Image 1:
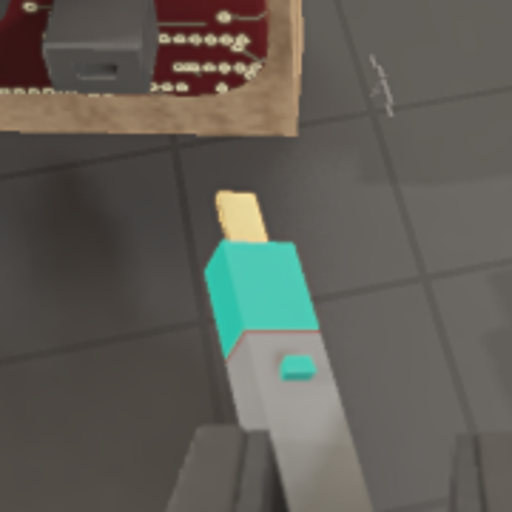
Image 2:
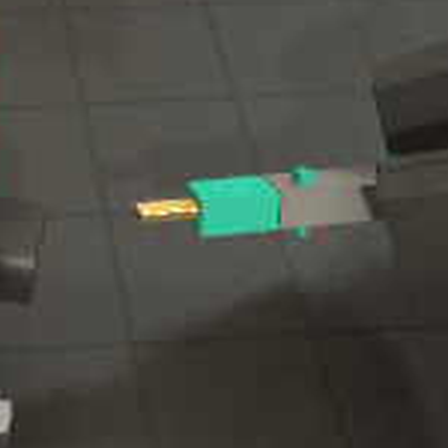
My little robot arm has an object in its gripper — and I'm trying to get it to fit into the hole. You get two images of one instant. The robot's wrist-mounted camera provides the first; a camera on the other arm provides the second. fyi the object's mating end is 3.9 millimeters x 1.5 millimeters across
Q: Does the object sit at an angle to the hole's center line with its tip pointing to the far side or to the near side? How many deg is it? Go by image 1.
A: 4.3 degrees to the far side
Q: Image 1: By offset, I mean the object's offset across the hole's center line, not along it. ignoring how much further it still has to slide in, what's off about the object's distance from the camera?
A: it's too far
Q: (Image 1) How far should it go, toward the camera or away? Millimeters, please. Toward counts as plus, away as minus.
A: +3 mm
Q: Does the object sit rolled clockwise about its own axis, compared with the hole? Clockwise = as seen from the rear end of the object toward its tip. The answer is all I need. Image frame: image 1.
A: Yes
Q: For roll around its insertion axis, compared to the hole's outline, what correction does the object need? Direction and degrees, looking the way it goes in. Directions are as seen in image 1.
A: Counterclockwise 25.5°
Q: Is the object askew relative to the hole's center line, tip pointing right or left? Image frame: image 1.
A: Left
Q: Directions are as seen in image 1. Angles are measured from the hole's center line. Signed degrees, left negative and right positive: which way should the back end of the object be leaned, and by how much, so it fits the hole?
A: -16.3°
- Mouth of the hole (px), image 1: [95, 71]
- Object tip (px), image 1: [233, 198]
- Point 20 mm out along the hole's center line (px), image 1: [56, 246]
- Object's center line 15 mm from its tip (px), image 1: [269, 334]
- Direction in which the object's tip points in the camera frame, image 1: [-0.27, -0.70, 0.66]
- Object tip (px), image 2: [138, 214]
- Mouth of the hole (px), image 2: [38, 254]
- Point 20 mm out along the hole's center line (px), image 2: [221, 277]
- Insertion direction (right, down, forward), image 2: [-0.99, -0.14, 0.09]
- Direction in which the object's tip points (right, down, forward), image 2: [-0.99, 0.10, -0.07]
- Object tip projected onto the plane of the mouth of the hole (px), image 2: [51, 203]
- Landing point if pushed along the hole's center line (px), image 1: [242, 111]
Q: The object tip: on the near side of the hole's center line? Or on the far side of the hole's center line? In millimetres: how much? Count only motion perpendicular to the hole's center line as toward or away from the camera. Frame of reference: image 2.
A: 14 mm to the far side
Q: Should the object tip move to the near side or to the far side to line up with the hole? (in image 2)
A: Near side
